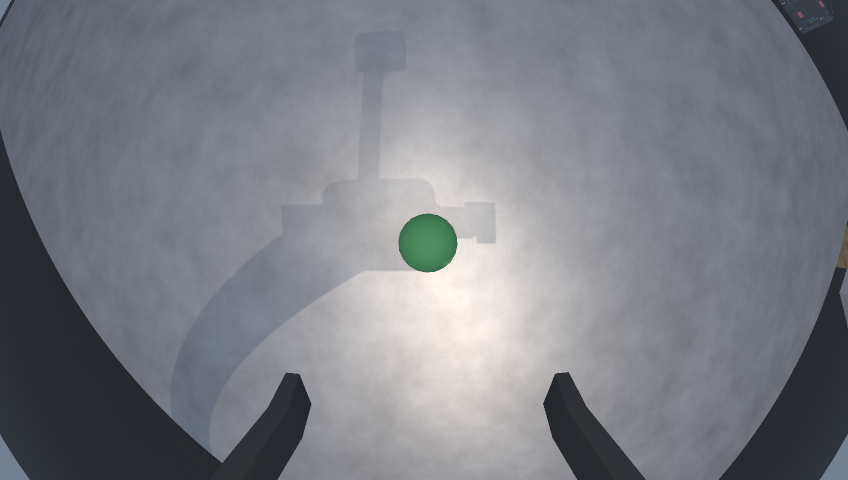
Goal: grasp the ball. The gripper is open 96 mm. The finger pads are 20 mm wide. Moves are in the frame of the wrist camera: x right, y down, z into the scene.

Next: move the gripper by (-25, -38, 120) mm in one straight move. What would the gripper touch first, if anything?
Nothing
